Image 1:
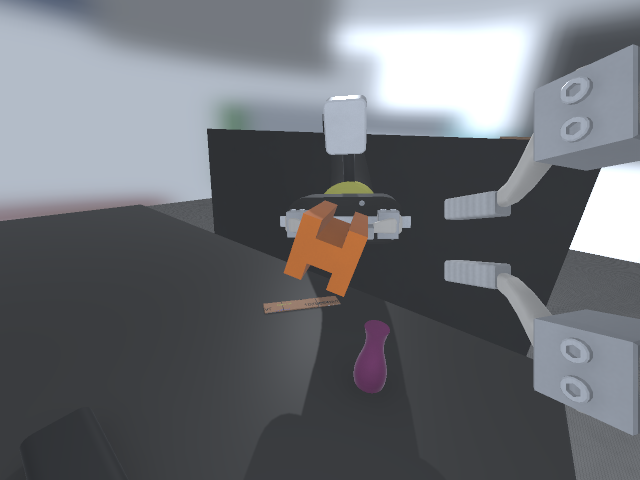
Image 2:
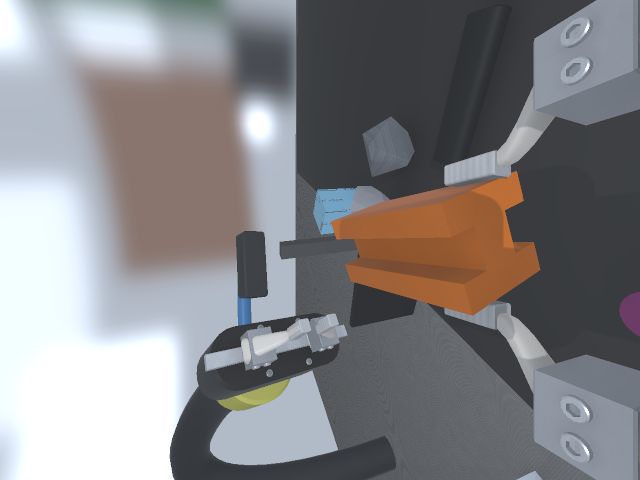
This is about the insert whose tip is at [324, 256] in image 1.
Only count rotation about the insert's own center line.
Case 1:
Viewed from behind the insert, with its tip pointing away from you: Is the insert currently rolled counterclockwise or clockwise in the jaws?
Counterclockwise
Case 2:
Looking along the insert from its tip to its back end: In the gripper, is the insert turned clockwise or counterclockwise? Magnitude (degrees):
Clockwise, 20.5°
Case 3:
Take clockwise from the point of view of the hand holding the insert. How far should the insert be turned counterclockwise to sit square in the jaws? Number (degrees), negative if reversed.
-20.5
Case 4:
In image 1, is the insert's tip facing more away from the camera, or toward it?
Toward
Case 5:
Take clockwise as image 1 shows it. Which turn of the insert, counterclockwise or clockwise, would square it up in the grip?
Counterclockwise
